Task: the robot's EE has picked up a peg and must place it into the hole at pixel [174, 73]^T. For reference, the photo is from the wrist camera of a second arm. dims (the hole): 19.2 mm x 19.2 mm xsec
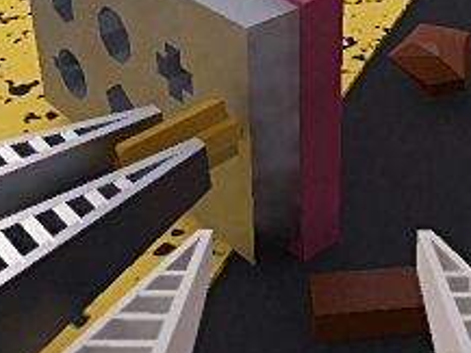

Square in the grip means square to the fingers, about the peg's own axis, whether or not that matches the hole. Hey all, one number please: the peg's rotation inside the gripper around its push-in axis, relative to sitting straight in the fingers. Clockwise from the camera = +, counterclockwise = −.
-19°
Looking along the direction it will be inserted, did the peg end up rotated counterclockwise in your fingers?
Yes
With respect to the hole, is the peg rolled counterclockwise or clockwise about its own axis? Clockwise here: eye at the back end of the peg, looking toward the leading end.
Counterclockwise
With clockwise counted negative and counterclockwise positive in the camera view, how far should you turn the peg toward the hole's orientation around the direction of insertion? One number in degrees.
-19°
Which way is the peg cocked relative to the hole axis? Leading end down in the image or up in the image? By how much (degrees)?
Up, 2°
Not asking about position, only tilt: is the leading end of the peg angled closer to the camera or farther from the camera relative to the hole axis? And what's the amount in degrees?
Closer, 4°
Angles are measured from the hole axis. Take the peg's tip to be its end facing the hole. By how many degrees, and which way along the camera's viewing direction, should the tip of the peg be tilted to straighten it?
4° away from the camera
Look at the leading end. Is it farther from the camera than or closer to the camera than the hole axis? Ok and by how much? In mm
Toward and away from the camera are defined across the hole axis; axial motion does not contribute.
Closer, 25.6 mm
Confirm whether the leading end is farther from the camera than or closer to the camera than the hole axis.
Closer
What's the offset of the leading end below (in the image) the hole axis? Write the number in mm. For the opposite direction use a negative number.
20.4
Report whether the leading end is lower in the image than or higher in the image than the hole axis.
Lower
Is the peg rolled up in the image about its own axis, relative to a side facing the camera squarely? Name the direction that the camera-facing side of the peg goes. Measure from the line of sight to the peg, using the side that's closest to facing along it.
No
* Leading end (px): (228, 124)
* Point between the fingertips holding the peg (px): (181, 145)
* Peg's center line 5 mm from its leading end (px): (214, 131)
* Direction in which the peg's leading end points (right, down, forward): [0.74, -0.37, 0.55]
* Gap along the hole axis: 4.3 mm
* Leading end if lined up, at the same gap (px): (162, 78)
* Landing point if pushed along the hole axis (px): (240, 118)
